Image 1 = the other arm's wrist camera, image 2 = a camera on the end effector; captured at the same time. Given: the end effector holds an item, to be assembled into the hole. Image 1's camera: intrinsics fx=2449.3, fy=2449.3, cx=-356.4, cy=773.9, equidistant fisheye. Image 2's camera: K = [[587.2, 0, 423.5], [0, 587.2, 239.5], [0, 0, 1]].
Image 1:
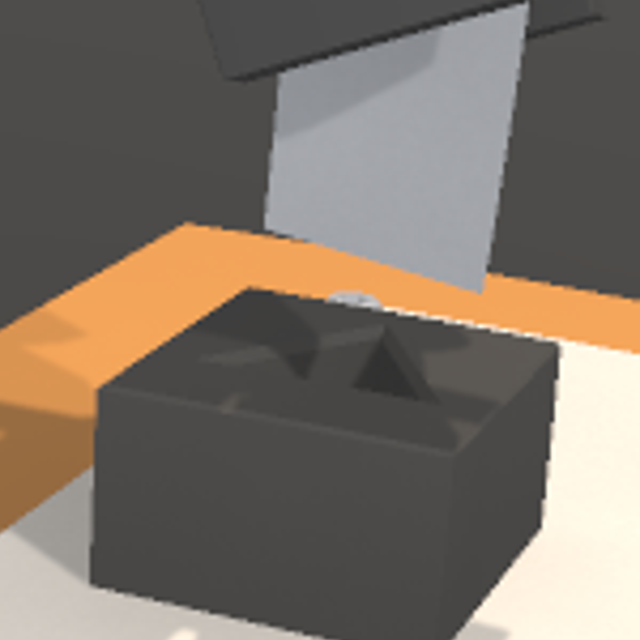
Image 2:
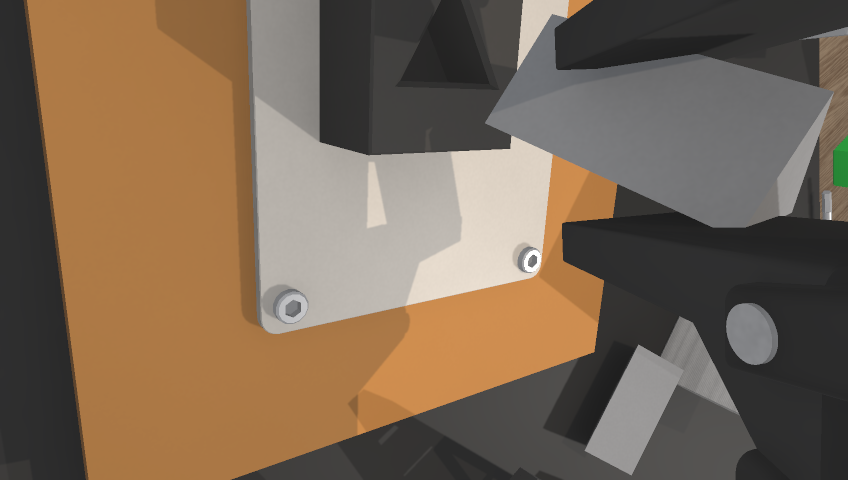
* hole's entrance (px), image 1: [340, 360]
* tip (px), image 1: [393, 231]
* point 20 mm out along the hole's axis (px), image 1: [354, 130]
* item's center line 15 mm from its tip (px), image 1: [415, 66]
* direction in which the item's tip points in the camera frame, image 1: [0.05, 0.72, 0.69]
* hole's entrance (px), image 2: [452, 48]
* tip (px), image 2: [532, 86]
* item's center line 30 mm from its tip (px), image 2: [720, 157]
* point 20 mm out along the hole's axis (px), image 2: [542, 47]
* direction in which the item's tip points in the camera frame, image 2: [-0.66, -0.45, 0.60]
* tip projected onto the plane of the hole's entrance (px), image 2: [475, 83]
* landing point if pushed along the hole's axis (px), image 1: [382, 389]
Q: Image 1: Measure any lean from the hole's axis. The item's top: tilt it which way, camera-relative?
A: Away from the camera.
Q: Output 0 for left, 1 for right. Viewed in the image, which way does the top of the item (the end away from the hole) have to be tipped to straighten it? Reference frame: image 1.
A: 0
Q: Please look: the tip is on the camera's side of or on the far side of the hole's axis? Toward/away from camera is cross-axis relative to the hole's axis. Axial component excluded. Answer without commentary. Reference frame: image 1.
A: camera's side
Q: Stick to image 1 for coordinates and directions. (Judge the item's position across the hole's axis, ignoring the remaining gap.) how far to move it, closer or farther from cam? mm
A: farther, 7 mm
